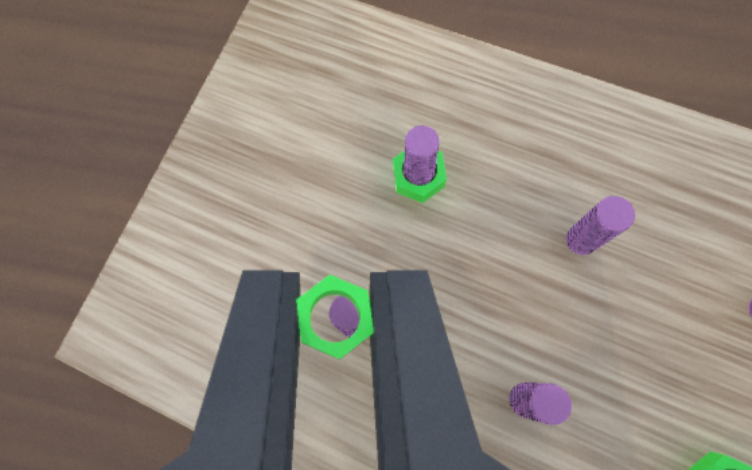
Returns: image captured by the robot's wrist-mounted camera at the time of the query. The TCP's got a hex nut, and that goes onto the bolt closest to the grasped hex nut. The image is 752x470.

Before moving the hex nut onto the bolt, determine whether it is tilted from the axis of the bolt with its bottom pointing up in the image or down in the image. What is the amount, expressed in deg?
0 degrees
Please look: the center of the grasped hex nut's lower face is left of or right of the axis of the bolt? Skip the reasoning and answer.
left
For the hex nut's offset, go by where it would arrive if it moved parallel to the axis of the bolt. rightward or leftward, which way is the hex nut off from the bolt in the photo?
leftward
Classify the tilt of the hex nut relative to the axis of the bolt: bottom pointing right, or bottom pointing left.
left
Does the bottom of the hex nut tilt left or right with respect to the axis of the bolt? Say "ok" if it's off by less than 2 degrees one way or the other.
left
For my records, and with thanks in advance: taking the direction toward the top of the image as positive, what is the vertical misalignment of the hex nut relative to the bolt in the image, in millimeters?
-2.1 mm
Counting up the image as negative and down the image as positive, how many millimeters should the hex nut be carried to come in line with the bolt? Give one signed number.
-2.1 mm
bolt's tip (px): (347,312)
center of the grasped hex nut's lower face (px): (334,319)
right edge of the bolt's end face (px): (365,312)
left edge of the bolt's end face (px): (328,312)
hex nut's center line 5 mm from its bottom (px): (334,315)
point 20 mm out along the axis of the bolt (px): (333,295)
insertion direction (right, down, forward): [0.10, 0.30, 0.95]
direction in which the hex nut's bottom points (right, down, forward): [0.00, 0.29, 0.96]
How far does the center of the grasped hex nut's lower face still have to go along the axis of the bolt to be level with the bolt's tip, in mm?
Hard to tell when looking along the axis: probably 6 to 17 mm. A look from the side would settle it.
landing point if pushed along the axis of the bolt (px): (341,325)
